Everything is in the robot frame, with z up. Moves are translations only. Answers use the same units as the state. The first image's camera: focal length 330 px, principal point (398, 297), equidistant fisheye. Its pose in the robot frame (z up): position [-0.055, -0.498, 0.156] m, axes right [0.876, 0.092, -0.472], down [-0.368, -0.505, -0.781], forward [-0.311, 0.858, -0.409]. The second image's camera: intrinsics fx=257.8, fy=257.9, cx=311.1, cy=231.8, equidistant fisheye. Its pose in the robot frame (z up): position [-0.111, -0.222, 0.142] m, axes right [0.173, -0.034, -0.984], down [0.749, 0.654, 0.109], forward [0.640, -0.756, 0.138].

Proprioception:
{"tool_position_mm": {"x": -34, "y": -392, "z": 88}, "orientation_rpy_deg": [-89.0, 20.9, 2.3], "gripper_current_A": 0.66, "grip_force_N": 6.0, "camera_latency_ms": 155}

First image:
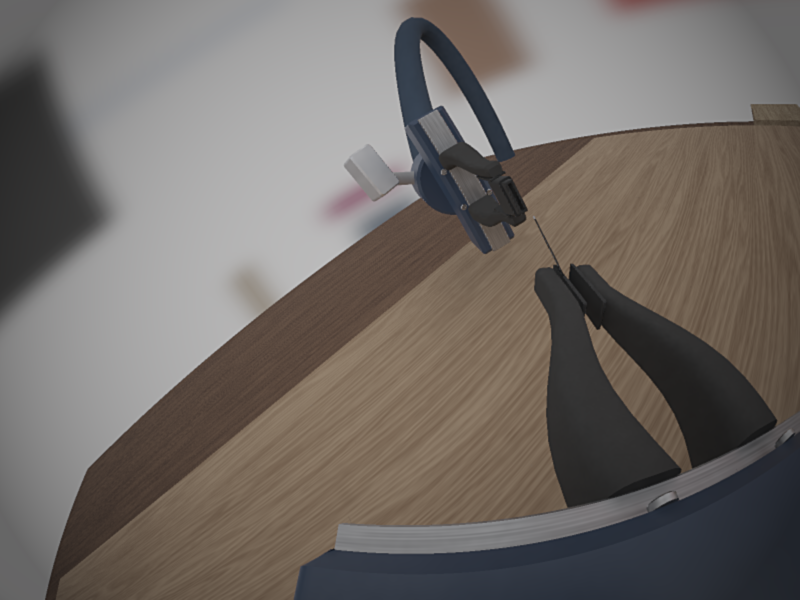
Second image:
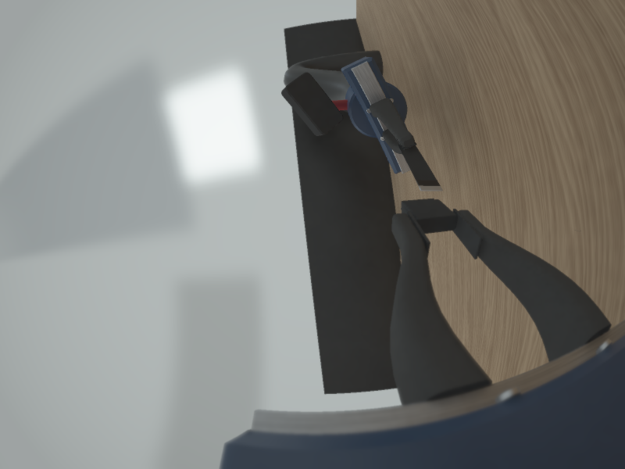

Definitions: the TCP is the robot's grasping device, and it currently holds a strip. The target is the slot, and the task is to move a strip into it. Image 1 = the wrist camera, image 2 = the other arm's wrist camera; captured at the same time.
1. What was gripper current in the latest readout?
0.66 A
